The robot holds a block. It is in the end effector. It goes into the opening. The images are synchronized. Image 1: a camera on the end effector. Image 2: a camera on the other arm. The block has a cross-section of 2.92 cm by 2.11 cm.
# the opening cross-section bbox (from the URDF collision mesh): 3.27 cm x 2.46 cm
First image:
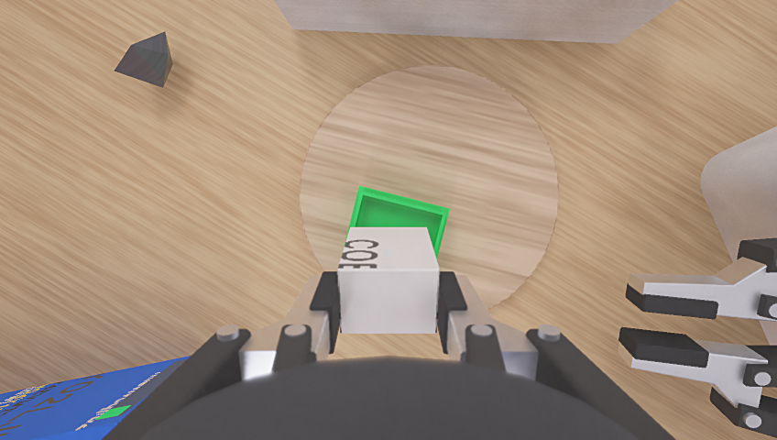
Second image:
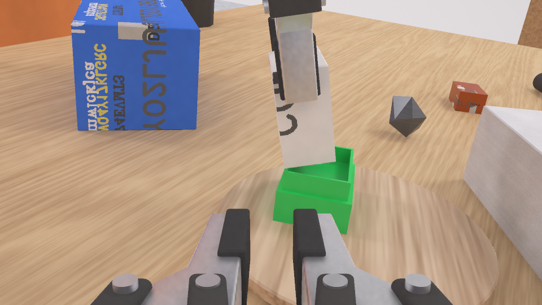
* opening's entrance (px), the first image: (395, 234)
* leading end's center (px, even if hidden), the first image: (388, 252)
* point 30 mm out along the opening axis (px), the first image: (393, 243)
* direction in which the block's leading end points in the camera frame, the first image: [0.00, -0.28, 0.96]
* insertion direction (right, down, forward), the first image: [0.03, -0.05, 1.00]
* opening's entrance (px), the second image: (321, 159)
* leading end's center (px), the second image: (306, 150)
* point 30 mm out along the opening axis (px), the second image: (331, 93)
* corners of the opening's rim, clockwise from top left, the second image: (298, 140), (351, 149), (347, 181), (287, 170)
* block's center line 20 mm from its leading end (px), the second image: (301, 107)
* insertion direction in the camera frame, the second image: [-0.10, 0.91, 0.40]
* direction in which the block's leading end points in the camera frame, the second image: [0.13, 0.89, 0.44]
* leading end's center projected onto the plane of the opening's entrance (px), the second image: (305, 155)
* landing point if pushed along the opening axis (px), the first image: (388, 251)
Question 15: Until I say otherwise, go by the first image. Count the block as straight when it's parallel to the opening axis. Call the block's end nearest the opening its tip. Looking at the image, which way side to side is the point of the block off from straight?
Left
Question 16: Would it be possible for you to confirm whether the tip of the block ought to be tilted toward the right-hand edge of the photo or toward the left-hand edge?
It ought to be tilted toward the right-hand edge.
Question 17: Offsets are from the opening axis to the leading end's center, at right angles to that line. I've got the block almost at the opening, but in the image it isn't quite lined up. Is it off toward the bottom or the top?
bottom
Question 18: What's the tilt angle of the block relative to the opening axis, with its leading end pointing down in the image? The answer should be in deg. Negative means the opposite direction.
-13
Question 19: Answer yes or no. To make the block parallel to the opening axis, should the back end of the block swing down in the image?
no
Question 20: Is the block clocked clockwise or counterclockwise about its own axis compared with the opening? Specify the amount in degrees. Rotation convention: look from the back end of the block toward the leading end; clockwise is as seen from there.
counterclockwise, 14 deg
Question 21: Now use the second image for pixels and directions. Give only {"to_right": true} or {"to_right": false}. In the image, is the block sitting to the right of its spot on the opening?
{"to_right": false}
